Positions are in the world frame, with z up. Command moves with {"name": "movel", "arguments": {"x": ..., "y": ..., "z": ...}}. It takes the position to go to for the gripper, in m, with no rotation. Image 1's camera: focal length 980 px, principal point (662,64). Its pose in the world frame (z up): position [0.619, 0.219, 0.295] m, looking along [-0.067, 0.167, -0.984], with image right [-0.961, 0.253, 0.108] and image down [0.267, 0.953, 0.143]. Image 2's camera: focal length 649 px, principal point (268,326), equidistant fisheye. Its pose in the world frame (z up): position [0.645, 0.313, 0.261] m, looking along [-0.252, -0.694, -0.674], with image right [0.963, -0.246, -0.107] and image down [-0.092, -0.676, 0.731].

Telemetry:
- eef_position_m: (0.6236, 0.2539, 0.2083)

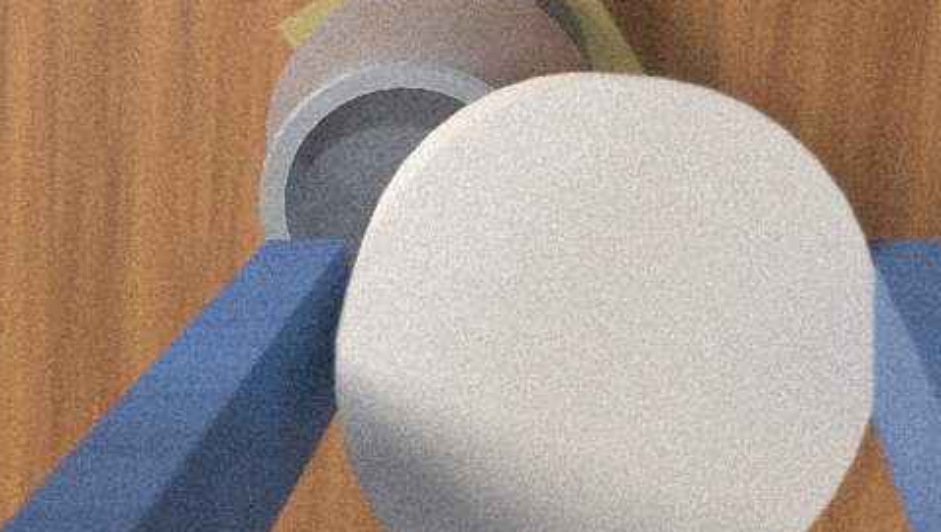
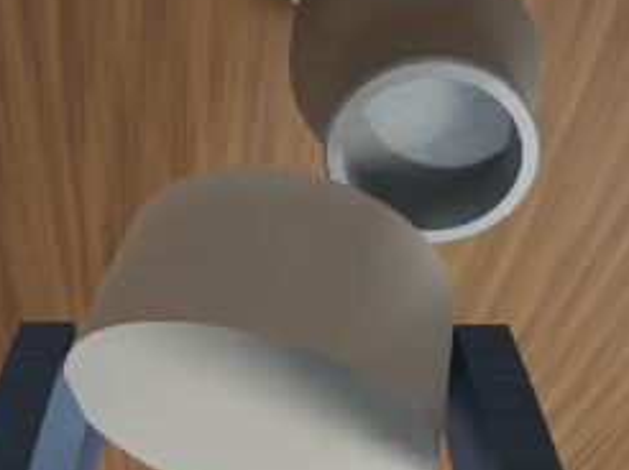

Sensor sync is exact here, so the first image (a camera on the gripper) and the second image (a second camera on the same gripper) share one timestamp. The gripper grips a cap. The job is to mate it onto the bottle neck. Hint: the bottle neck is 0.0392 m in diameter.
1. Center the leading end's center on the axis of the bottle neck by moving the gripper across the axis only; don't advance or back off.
{"name": "movel", "arguments": {"x": 0.6458, "y": 0.2488, "z": 0.2083}}

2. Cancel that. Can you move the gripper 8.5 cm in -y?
{"name": "movel", "arguments": {"x": 0.6236, "y": 0.1689, "z": 0.2083}}
